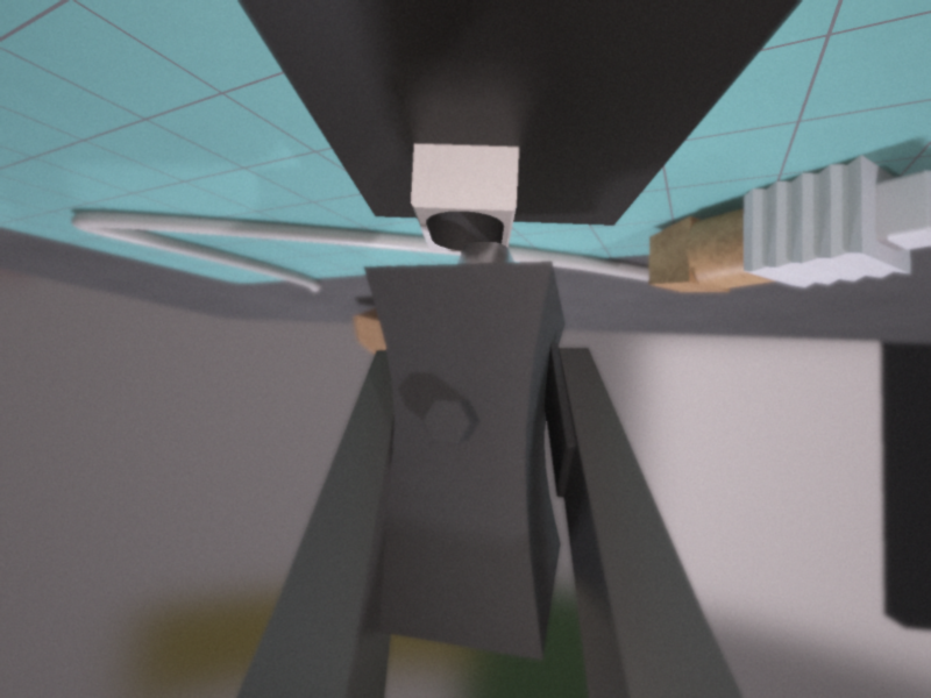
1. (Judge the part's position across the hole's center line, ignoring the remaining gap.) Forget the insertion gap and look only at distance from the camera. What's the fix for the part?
Move it toward the camera.

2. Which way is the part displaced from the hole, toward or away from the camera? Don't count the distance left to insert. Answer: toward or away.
away

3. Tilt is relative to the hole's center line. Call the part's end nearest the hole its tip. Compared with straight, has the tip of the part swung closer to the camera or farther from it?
farther

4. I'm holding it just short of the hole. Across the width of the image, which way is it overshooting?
To the right.

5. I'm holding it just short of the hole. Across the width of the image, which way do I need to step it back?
To the left.

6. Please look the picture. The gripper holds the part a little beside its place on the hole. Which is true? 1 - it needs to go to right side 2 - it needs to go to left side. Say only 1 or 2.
2
